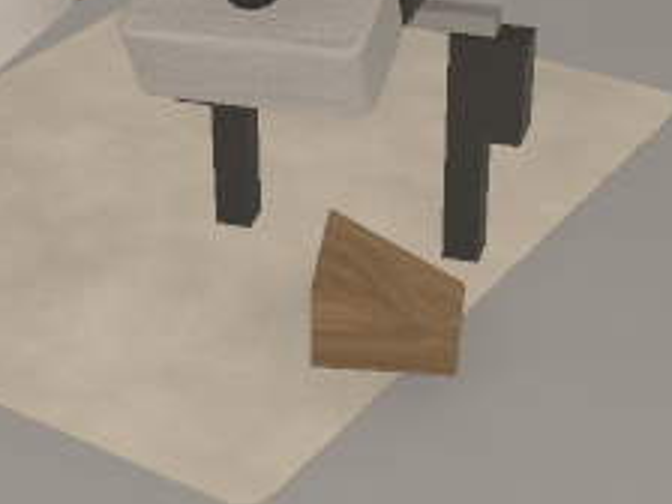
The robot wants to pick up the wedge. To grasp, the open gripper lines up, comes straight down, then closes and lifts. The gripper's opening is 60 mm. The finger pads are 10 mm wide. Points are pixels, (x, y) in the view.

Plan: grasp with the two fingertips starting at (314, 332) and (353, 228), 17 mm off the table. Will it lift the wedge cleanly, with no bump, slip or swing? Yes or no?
Yes
